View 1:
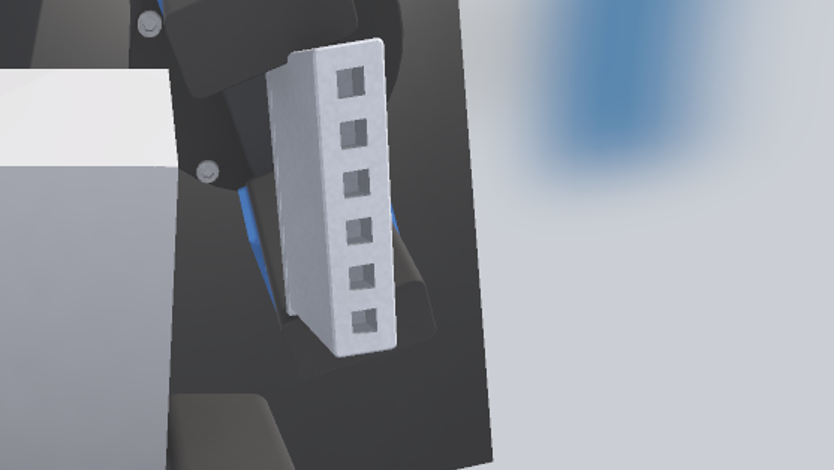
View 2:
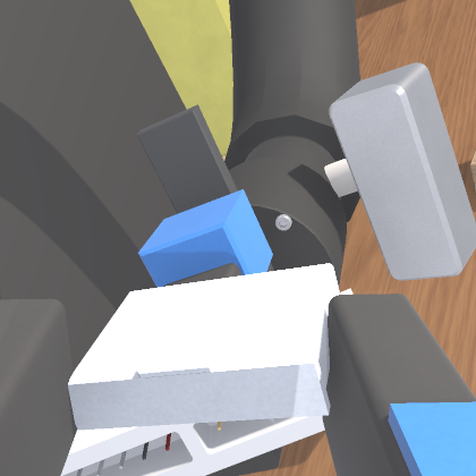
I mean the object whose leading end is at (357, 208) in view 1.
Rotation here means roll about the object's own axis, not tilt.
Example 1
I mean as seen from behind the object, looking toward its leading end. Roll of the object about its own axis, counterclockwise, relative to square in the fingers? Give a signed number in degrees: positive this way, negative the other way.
16
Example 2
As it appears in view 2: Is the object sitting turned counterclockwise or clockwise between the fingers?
Counterclockwise
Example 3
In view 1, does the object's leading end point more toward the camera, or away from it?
Toward
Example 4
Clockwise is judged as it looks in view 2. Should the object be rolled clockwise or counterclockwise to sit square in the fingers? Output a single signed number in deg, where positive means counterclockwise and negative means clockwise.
-16
